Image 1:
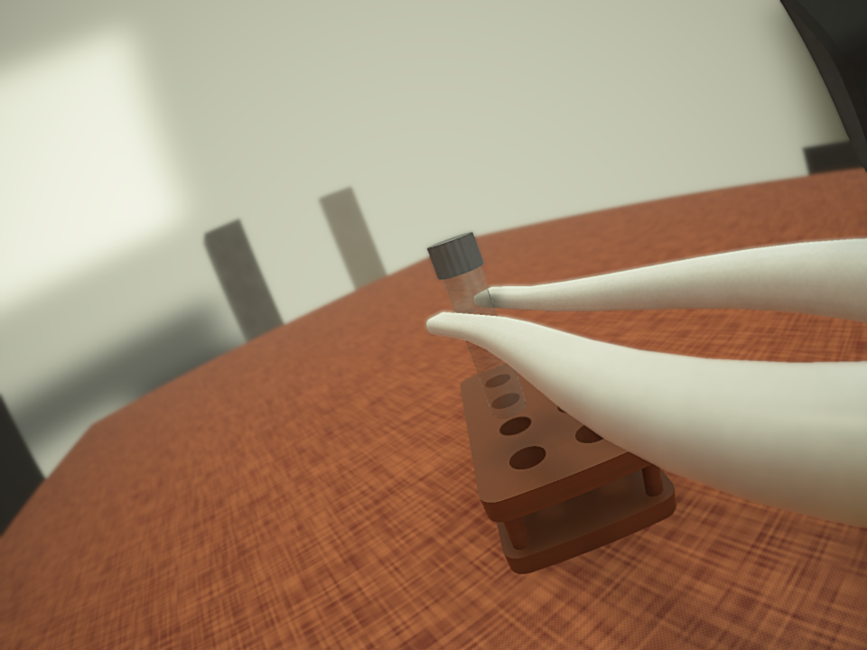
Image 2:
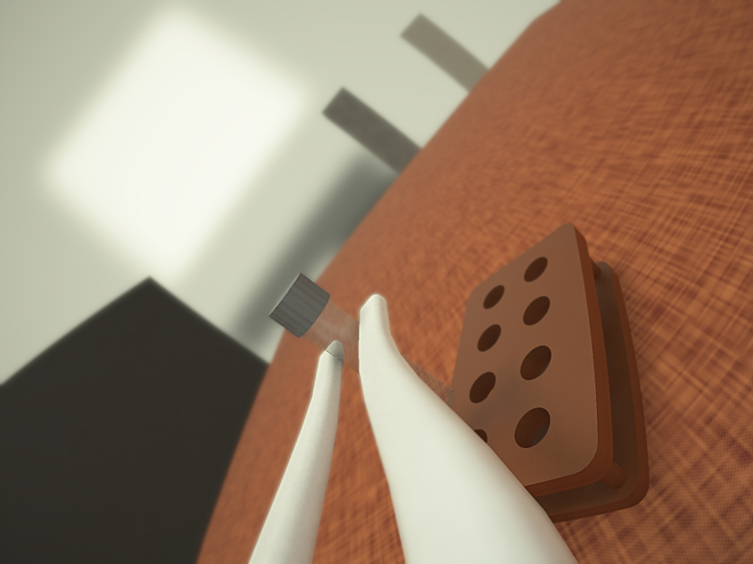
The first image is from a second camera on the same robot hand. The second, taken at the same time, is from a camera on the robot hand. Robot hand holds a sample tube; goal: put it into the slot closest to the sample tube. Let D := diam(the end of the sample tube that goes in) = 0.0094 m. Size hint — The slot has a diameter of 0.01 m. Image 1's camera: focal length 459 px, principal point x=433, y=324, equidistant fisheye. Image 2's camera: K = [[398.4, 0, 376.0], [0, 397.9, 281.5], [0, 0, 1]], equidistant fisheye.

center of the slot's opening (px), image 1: x=527, y=457
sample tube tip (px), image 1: x=509, y=410
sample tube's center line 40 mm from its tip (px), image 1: x=459, y=265
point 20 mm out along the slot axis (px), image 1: x=504, y=392
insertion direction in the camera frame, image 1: [0.36, 0.90, 0.23]
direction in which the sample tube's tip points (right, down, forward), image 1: [0.35, 0.91, 0.23]
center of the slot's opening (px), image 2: x=472, y=446
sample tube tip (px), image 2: x=442, y=405
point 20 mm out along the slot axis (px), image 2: x=413, y=411
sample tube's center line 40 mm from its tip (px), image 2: x=308, y=312
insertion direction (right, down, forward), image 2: [0.78, 0.58, 0.22]
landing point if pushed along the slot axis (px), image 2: x=475, y=426
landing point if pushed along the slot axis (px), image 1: x=522, y=446
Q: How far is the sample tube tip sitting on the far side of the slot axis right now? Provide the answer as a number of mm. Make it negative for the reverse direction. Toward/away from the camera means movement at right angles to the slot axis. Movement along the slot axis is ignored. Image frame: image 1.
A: 6
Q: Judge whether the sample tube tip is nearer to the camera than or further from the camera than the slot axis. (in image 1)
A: further
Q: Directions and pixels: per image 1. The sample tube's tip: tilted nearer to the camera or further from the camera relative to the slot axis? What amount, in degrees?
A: nearer, 0.6°
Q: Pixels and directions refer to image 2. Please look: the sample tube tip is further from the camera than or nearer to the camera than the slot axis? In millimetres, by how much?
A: further, 4 mm
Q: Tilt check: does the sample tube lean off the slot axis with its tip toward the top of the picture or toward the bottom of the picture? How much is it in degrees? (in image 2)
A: down, 1.0°
